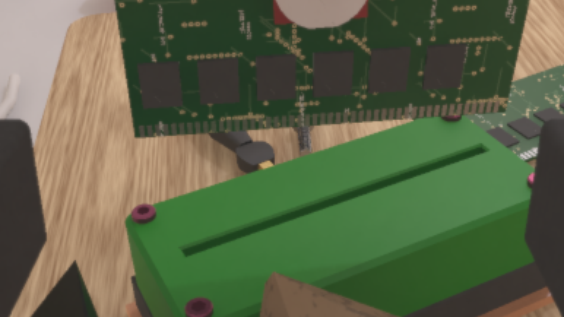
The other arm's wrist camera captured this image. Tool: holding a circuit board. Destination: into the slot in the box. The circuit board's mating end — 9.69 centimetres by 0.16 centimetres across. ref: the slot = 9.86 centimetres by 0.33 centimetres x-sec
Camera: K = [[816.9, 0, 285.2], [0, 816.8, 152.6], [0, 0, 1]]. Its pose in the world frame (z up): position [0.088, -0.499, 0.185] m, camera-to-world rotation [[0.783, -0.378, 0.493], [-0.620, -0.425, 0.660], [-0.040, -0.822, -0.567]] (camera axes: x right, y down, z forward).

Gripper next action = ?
Tilt the circuit board's rear end 3° to the left and 5° further from the camera, pivoting on its bottom. Turn it 20° anticlockwise, as seen from its rear end. Move the circuit board 5.6 mm to the right and 7.0 mm further from the camera. Then push it straight in.

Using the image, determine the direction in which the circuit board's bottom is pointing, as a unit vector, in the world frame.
[0.02, 0.10, -0.99]

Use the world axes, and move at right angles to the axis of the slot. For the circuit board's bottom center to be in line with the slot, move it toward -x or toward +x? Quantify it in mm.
+x, 8.8 mm

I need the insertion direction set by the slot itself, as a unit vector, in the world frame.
[0.00, 0.00, -1.00]
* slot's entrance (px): [344, 195]
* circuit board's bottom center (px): [323, 123]
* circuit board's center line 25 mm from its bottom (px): [326, 41]
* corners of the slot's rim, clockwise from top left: [184, 246], [478, 145], [485, 150], [188, 254]
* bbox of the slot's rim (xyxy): [184, 145, 485, 254]
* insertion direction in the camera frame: [0.04, 0.82, 0.57]
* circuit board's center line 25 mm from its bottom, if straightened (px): [322, 36]
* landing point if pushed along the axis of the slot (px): [325, 211]
